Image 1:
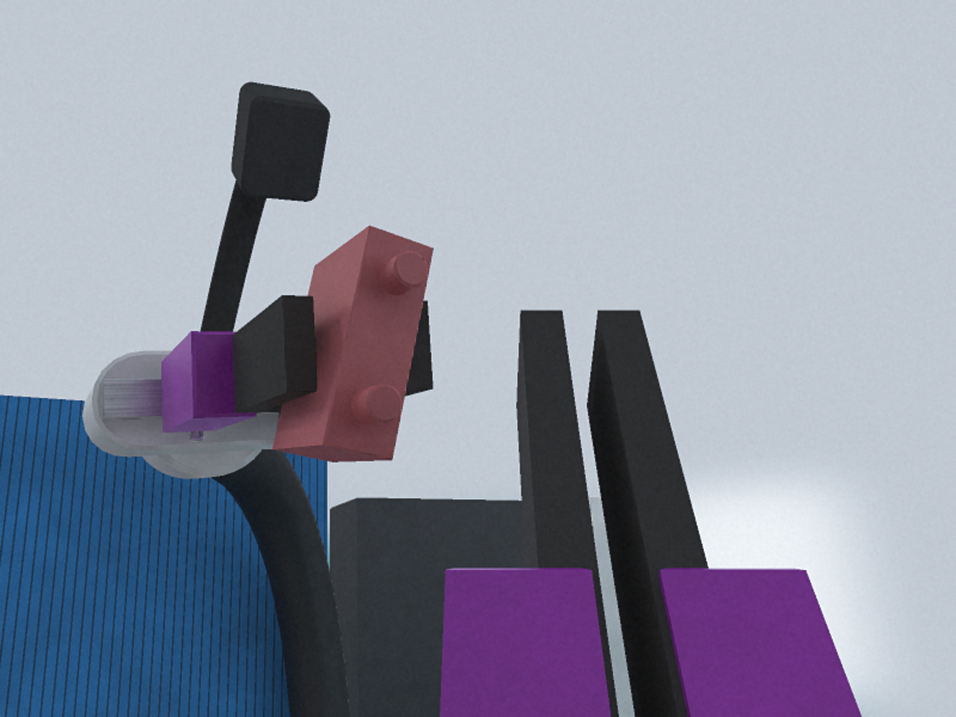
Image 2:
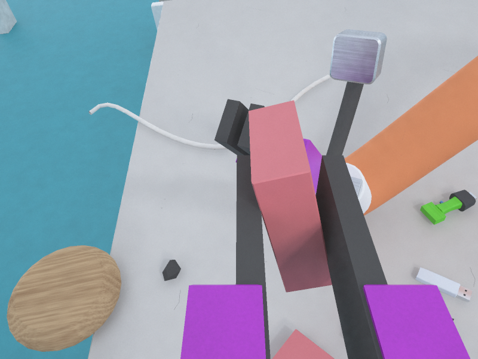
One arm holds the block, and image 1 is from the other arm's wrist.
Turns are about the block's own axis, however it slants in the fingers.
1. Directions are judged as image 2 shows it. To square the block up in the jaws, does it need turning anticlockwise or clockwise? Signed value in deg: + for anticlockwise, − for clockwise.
-15

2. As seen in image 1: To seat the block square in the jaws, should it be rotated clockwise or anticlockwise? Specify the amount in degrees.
anticlockwise, 15°

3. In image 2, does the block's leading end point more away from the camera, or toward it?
away
